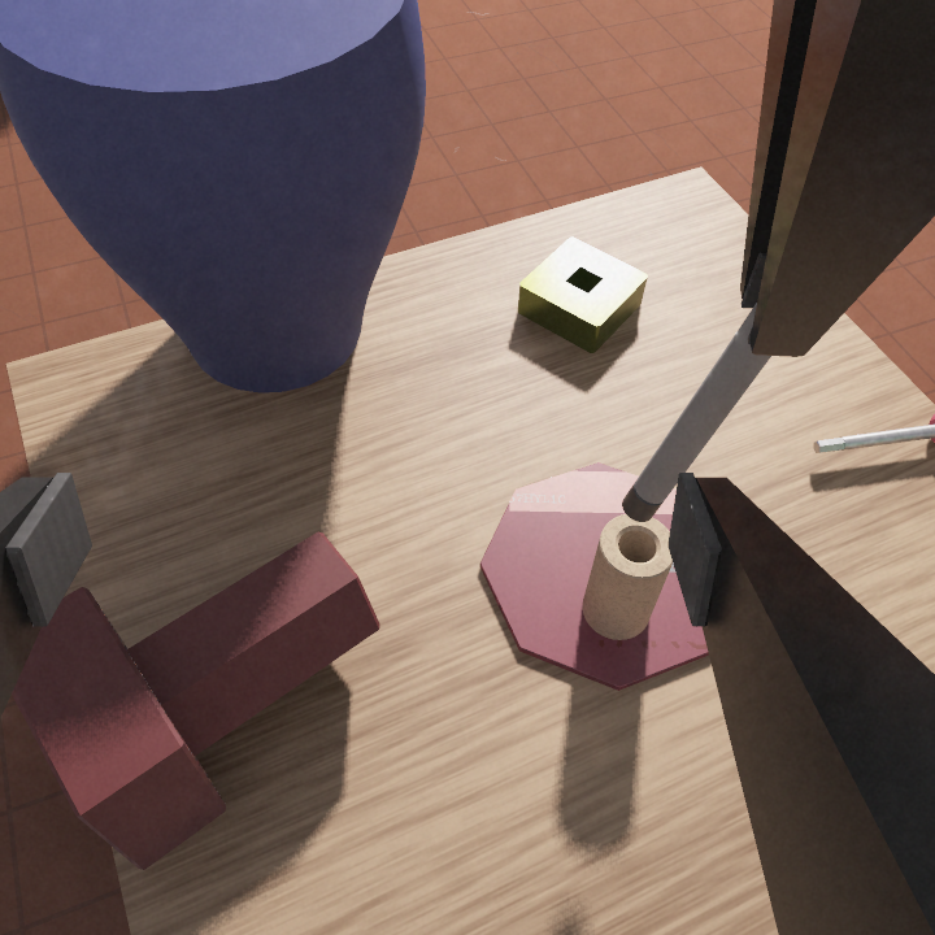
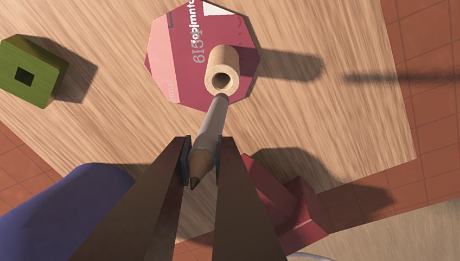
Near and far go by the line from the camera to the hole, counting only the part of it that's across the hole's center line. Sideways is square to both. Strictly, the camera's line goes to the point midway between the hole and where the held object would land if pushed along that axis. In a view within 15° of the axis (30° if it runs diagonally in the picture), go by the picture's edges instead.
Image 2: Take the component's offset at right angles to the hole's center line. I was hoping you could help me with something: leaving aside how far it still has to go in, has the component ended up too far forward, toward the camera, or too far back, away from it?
back

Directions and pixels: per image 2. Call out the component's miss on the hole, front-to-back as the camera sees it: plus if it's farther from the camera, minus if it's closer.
+3.7 mm

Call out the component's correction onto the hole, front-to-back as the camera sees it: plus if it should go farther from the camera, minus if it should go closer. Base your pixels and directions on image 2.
-3.7 mm

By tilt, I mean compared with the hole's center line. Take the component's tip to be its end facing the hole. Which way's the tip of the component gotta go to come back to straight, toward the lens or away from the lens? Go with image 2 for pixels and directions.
Toward

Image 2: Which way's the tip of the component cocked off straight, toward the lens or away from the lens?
Away

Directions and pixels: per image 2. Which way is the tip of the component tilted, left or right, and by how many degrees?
Right, 4 degrees

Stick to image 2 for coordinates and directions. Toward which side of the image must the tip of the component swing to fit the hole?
Left

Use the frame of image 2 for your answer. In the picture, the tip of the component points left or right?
right
